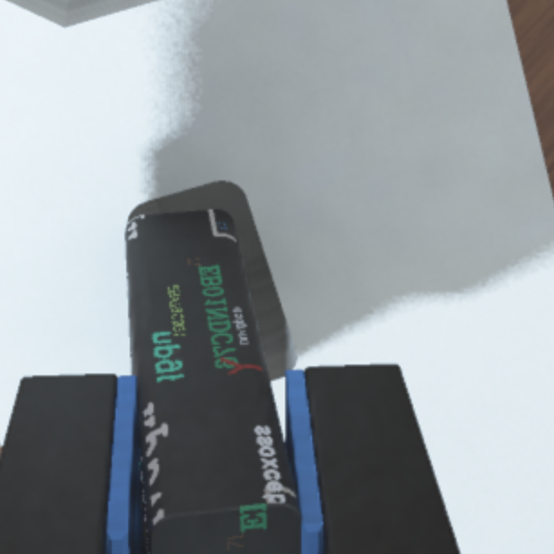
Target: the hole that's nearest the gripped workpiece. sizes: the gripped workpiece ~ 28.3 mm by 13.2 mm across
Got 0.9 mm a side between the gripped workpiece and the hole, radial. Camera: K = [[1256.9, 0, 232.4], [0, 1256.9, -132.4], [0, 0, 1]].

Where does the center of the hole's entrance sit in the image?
[214, 292]
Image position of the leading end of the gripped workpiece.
[182, 312]
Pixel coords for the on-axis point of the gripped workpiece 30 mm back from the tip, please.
[208, 495]
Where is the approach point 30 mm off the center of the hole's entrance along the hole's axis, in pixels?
[231, 474]
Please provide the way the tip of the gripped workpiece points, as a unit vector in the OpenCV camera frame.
[-0.13, -0.28, 0.95]
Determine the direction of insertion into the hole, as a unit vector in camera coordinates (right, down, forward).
[-0.07, -0.29, 0.95]
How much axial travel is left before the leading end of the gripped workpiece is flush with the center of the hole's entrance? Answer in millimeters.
2 mm
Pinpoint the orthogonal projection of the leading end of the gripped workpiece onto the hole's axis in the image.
[215, 300]
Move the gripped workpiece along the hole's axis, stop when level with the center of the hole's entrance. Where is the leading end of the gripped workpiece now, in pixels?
[181, 304]
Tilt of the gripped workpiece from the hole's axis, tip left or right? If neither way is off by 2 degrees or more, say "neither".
Left
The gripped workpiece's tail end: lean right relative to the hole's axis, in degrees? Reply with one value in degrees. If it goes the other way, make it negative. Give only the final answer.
3
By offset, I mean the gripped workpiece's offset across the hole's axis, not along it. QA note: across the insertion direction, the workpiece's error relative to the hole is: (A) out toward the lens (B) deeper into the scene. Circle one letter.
B
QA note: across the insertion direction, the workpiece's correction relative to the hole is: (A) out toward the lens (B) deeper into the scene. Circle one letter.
A
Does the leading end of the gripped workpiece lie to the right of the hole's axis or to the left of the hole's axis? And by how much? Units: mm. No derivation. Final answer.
Left, 4 mm
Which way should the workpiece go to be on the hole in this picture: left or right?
right
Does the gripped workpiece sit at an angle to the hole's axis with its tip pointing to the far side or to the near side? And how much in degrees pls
Far side, 1 degree
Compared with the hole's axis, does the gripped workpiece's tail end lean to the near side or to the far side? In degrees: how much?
Near side, 1 degree
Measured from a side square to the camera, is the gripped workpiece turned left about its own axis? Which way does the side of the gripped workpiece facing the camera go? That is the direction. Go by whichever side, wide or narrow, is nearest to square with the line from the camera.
No
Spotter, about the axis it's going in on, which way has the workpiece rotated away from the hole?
Clockwise
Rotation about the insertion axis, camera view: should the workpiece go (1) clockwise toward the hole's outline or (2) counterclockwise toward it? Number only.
2
